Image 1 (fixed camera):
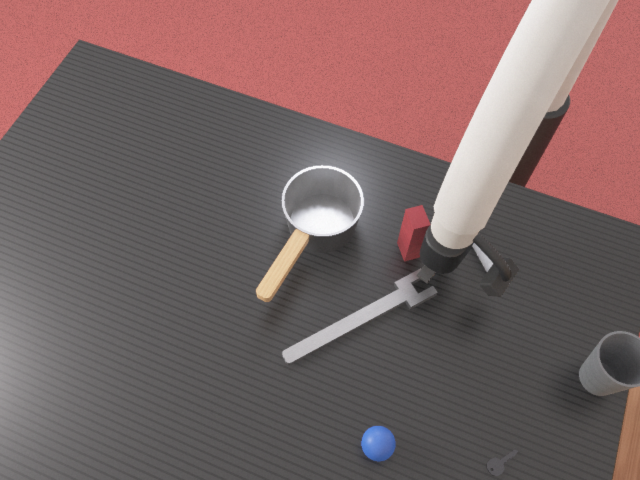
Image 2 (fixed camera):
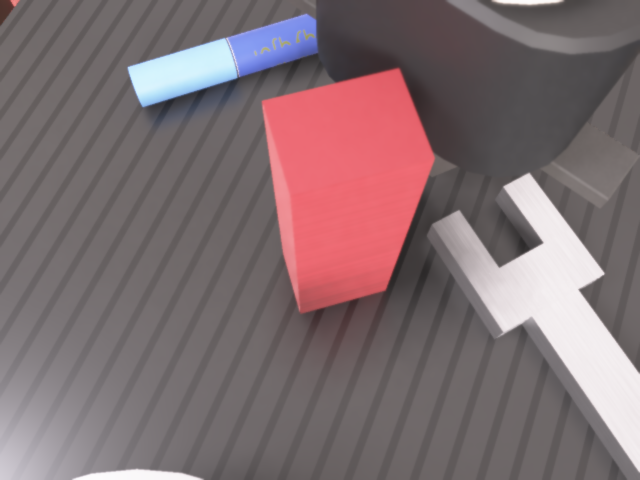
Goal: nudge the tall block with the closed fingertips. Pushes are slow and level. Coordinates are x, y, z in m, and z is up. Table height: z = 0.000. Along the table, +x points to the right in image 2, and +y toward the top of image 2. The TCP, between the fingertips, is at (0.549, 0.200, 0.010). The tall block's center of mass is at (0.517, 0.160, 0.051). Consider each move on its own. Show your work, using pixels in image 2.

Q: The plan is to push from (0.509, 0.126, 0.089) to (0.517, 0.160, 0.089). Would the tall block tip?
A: Center of mass: (338, 218)
Path: (310, 290) to (343, 156)
The push is 0.089 m up, and the edge of the base is 0.014 m past the center of mass.
Tipping takes table friction over about 0.2, and most tables have more.
Answer: Yes

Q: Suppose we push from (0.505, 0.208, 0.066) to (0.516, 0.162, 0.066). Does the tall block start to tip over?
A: Center of mass: (338, 218)
Path: (298, 50) to (336, 188)
The push is 0.066 m up, and the edge of the base is 0.012 m past the center of mass.
Tipping takes table friction over about 0.2, and most tables have more.
Answer: Yes

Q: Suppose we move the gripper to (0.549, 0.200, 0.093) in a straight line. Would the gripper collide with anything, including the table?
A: Path of the gripper's tip: (418, 162) to (469, 8)
Height above the table: 0.010 m to 0.093 m
Nothing is in the way.
Answer: No
